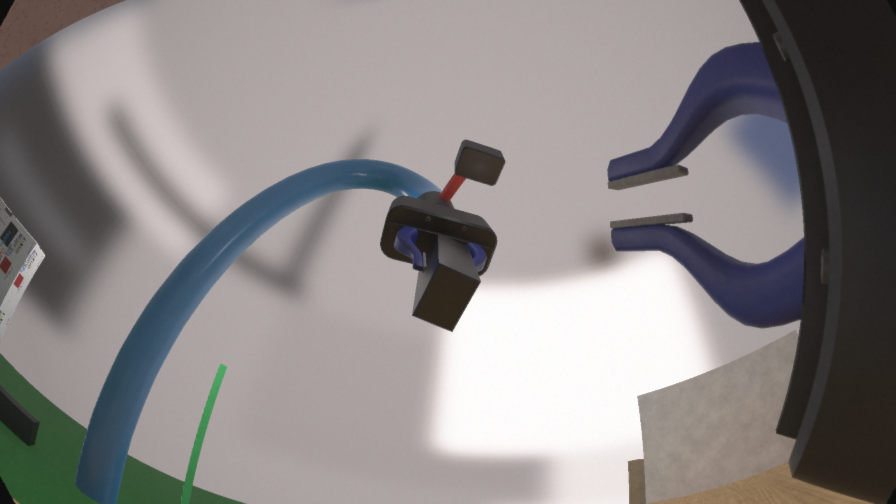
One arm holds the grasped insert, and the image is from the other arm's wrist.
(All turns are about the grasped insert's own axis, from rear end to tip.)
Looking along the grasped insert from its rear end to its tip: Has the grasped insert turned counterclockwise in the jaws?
Yes

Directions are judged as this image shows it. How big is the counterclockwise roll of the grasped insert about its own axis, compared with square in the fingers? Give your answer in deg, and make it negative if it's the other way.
-9.7

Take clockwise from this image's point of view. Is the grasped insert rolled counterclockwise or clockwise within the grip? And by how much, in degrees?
9.7° clockwise
